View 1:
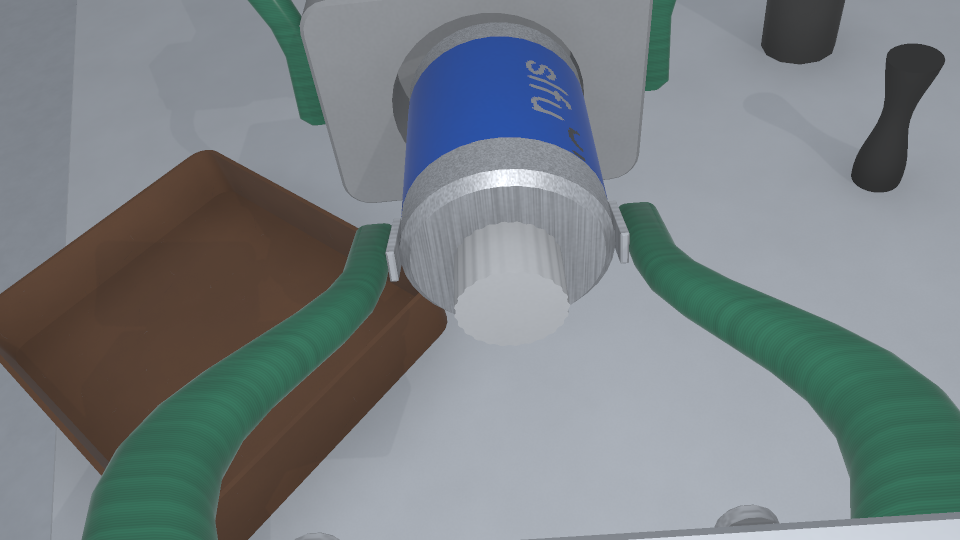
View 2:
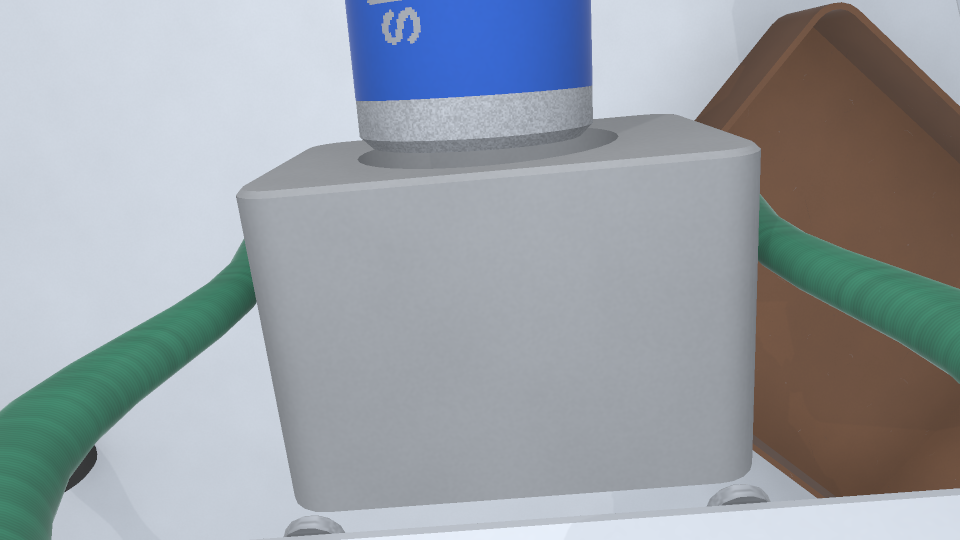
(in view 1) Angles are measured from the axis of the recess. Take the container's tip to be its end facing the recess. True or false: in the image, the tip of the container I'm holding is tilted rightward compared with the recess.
True
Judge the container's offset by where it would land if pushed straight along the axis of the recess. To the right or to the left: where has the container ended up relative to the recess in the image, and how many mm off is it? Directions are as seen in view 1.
To the right, 1.8 mm
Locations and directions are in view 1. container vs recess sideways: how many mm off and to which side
1.8 mm, right
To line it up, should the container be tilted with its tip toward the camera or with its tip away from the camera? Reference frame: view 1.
Tilt it 2° with its tip away from the camera.
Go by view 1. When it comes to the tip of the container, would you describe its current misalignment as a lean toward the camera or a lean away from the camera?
Toward
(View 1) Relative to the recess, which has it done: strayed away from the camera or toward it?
toward
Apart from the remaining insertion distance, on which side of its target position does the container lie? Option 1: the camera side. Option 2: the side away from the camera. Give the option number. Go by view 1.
1
